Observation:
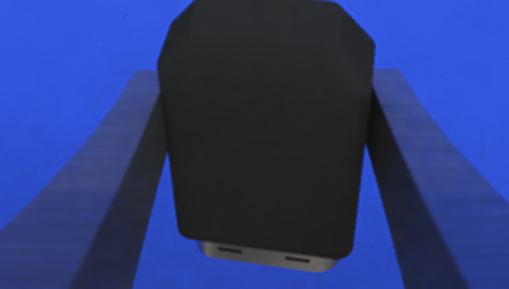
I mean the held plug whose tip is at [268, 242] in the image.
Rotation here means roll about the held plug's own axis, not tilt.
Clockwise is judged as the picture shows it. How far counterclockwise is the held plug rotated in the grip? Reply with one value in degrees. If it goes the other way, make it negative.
-9
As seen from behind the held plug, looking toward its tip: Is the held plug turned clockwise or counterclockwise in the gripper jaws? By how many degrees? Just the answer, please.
clockwise, 9°
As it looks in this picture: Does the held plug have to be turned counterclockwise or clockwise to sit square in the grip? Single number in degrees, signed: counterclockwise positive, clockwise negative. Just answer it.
9
